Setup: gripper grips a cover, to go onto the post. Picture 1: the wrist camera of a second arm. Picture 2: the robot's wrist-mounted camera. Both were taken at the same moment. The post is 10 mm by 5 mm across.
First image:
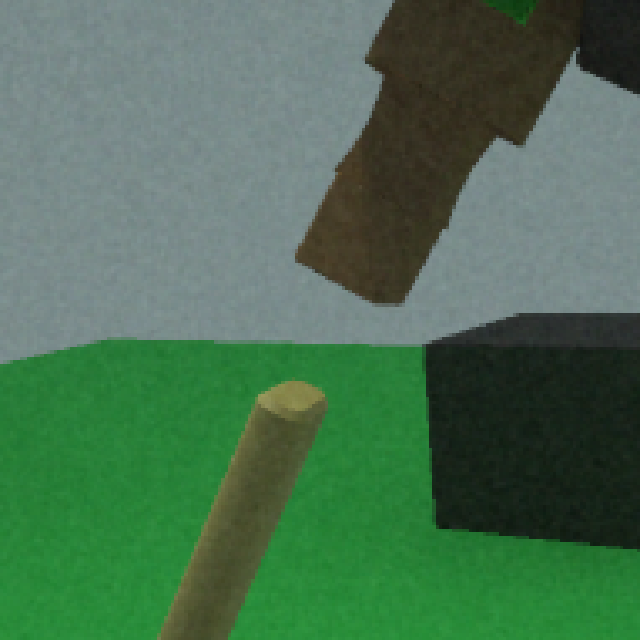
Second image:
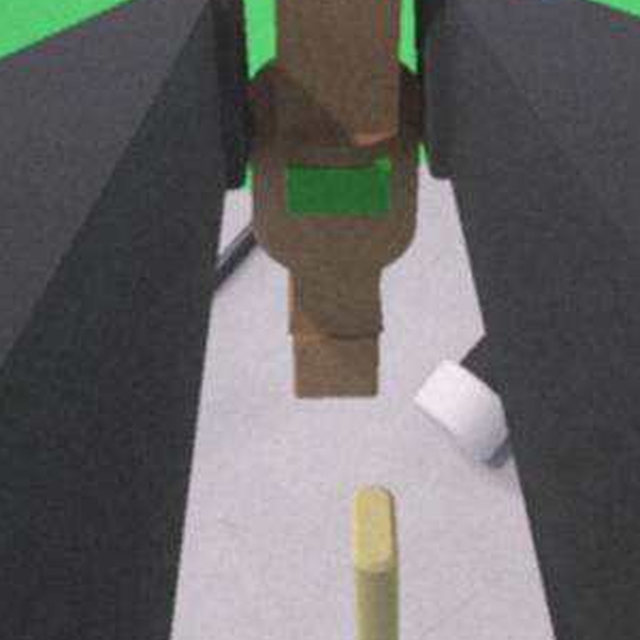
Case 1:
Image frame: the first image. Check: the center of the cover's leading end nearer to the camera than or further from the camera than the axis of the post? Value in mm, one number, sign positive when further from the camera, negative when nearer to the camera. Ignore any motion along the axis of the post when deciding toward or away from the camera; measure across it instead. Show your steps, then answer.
The first image: leading end at (349, 284), post at (297, 394)
The second image: leading end at (334, 352), post at (374, 524)
Let g be the gap along the axis, d the offset away from the first image's camera, and s the offset to the right in the first image
s ≈ 0.4 mm
In the first image it looks 12.3 mm out along the axis: 0.95 g + 0.32 d = 12.3
In the second image it looks 18.7 mm out along the axis: 0.46 g + 0.86 d + 0.22 s = 18.7
Solving: g = 6.9 mm, d = 18.0 mm
Final answer: 18.0
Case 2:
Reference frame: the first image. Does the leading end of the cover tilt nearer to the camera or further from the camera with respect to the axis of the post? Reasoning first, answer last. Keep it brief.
If it were straight, the cover would be seen about 76° from end-on
It's seen about 85° from end-on
Its tail end leans 85 - 76 = 9° further from the camera, so its leading end points nearer to the camera
Final answer: Nearer
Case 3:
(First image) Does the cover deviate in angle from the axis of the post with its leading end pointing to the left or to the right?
Left
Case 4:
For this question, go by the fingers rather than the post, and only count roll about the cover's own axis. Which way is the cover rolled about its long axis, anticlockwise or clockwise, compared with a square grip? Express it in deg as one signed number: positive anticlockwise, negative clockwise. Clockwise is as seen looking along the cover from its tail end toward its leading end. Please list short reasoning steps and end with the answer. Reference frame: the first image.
Across its leading end, its midline runs from (309, 261) to (389, 306)
Square in the fingers, that would run from (309, 261) to (389, 306)
So it's rolled about 0°
Final answer: 0
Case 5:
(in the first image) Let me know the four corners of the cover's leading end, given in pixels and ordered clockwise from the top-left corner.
(291, 258), (326, 264), (402, 307), (375, 305)
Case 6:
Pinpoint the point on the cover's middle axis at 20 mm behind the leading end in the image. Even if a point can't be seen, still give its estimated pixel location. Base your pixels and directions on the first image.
(444, 101)
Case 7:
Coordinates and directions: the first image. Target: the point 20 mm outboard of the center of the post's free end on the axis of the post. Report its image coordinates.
(384, 189)
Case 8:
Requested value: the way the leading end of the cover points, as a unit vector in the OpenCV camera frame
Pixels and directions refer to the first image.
[-0.46, 0.87, 0.19]
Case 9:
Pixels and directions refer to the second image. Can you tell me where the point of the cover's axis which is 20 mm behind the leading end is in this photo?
(334, 217)
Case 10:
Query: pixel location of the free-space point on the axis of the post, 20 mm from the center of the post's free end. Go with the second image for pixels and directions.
(371, 424)
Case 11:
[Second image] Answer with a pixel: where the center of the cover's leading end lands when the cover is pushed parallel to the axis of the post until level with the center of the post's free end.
(336, 385)
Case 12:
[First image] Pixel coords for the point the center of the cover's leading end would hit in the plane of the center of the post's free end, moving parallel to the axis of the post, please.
(323, 344)
